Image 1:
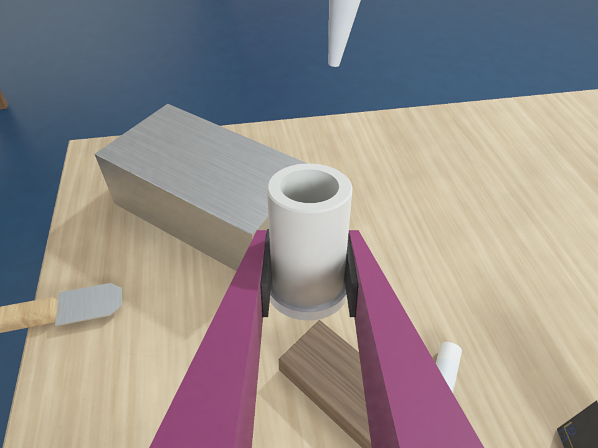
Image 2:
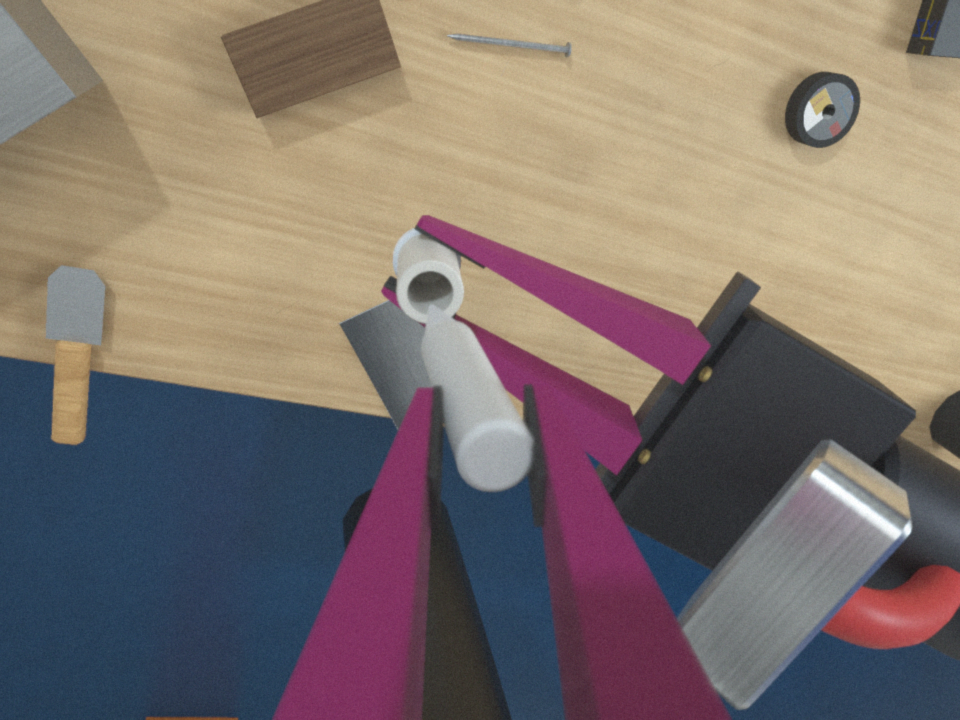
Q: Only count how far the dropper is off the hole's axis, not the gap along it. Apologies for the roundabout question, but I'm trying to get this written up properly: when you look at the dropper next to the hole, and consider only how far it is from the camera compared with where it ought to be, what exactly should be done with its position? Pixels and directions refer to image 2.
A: Move it farther from the camera

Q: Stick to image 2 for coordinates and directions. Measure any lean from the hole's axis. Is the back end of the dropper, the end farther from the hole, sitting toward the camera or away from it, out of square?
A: Toward the camera

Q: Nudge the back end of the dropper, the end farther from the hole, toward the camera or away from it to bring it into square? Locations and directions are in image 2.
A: Away from it

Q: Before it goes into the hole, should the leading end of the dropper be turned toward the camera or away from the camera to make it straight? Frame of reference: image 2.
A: toward

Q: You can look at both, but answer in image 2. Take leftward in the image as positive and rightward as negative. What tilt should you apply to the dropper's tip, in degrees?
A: -5°

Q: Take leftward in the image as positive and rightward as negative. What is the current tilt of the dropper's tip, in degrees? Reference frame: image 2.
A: 5°
